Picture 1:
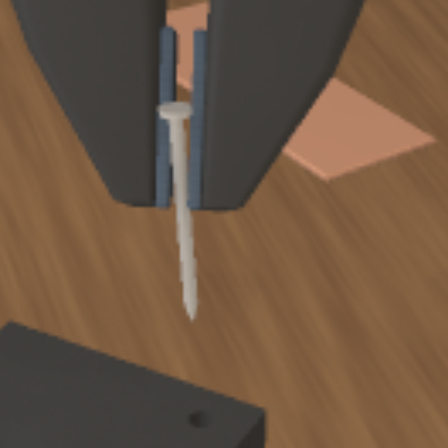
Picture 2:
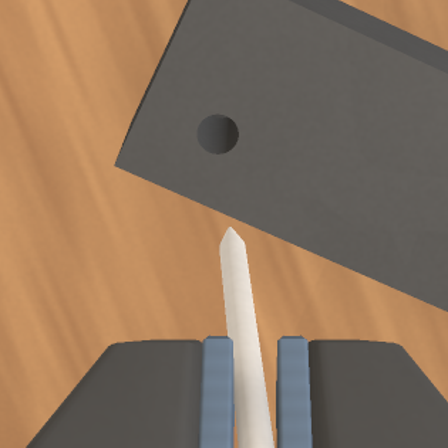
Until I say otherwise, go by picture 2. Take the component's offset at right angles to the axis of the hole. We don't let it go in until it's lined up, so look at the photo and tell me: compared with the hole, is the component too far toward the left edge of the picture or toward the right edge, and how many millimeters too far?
Toward the right edge, 2.0 mm
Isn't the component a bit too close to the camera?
No
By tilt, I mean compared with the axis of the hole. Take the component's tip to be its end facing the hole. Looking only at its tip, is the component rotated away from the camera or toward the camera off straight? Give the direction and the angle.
Toward the camera, 5°
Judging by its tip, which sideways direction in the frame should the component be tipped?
Right
